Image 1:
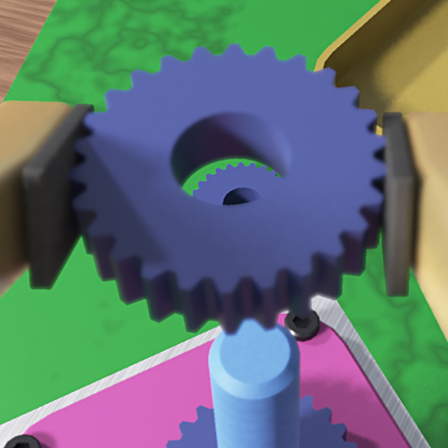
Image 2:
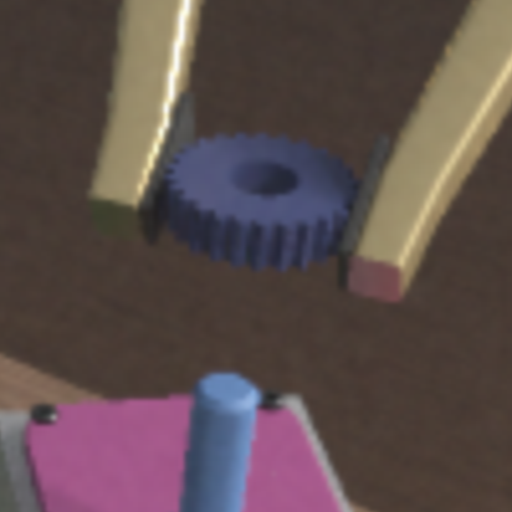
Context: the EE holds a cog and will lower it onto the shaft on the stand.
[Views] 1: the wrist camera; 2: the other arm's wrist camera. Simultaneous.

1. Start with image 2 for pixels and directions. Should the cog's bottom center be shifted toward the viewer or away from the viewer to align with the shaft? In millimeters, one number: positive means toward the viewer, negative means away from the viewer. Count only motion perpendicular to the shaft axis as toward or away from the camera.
0.0
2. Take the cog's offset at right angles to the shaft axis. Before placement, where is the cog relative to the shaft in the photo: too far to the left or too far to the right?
It's too far to the right.
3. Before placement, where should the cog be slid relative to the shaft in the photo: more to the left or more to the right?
It should be slid more to the left.
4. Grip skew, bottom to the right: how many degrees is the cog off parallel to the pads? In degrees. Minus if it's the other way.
0
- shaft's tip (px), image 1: (254, 352)
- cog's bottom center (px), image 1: (234, 203)
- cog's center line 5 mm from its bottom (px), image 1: (232, 173)
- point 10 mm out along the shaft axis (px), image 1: (252, 310)
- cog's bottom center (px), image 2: (256, 221)
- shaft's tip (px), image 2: (226, 387)
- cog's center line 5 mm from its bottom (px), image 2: (260, 193)
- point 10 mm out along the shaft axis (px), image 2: (232, 337)
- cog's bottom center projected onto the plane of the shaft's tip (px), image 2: (234, 388)
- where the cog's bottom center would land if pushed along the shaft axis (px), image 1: (243, 353)
